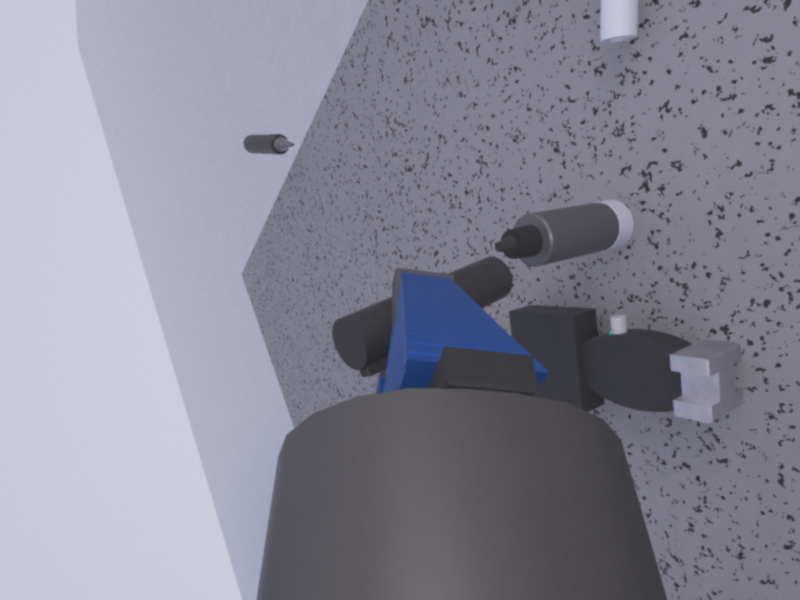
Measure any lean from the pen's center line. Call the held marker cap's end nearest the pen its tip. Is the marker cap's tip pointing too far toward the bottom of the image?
No
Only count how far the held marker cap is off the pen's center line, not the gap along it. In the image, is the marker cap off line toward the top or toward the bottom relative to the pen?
Toward the bottom
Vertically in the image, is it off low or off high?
Low
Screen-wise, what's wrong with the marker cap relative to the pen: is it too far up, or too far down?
It's too far down on the screen.
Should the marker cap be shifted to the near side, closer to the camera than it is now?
Yes
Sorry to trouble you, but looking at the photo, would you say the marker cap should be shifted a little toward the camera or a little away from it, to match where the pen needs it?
toward
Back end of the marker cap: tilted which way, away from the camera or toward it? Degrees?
Toward the camera, 6°
